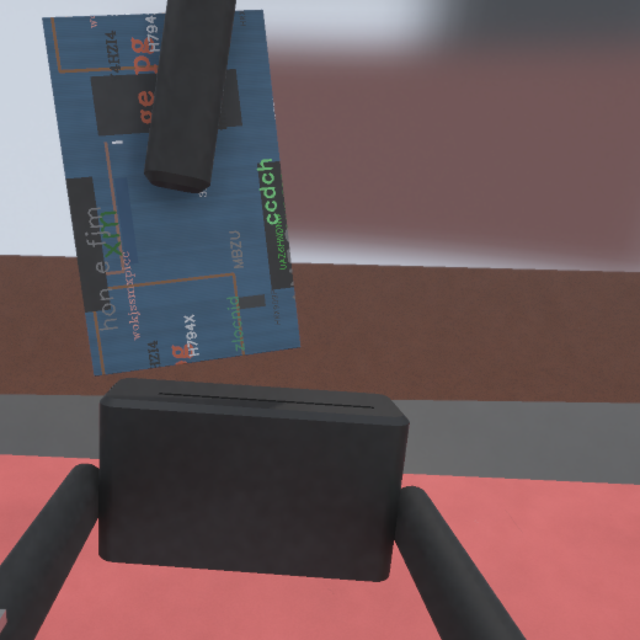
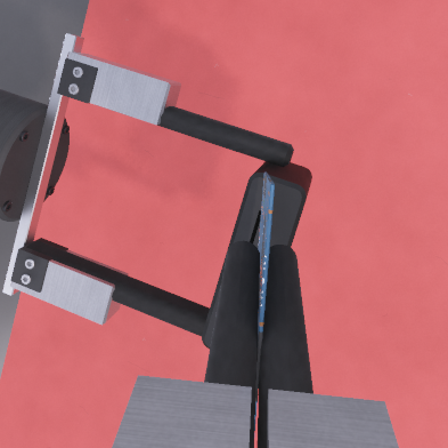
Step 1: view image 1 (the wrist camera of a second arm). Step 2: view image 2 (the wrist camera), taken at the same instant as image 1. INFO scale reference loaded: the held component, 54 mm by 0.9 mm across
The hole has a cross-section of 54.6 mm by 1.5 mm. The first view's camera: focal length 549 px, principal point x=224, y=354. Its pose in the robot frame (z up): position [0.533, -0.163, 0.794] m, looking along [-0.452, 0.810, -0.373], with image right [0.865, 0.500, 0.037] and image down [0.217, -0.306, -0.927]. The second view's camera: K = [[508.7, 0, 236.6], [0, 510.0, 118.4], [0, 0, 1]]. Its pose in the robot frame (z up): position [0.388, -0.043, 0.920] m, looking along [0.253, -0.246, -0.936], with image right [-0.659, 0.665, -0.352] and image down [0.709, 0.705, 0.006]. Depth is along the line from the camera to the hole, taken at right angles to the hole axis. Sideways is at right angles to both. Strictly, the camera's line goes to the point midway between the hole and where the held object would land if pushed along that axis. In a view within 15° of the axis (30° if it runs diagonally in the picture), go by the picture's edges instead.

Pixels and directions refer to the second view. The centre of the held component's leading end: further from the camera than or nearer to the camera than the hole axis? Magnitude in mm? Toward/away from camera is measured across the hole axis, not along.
Nearer, 17.7 mm
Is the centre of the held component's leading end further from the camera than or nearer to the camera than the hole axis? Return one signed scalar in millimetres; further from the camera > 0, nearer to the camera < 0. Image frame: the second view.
-17.7
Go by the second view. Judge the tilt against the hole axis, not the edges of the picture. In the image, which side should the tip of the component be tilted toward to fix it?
Right
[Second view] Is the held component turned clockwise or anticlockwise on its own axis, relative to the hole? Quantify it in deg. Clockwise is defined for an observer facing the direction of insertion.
Anticlockwise, 13°
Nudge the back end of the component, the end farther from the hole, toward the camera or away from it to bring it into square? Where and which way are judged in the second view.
Away from it
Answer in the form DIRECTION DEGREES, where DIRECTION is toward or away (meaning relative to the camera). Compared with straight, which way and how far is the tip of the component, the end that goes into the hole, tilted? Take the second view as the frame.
away 11
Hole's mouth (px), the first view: x=265, y=400
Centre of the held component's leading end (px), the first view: x=200, y=361
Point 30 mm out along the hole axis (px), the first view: x=274, y=281
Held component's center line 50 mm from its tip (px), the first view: x=175, y=164
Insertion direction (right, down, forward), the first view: [-0.05, 0.98, 0.21]
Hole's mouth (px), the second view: x=241, y=274
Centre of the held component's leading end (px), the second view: x=259, y=244
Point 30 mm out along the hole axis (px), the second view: x=224, y=307
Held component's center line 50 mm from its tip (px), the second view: x=260, y=274
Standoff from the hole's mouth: 8.2 mm
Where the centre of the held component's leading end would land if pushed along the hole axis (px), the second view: x=262, y=237
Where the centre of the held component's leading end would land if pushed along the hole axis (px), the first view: x=199, y=392
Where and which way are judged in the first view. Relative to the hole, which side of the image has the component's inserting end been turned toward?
Right
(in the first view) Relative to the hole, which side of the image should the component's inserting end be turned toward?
Left
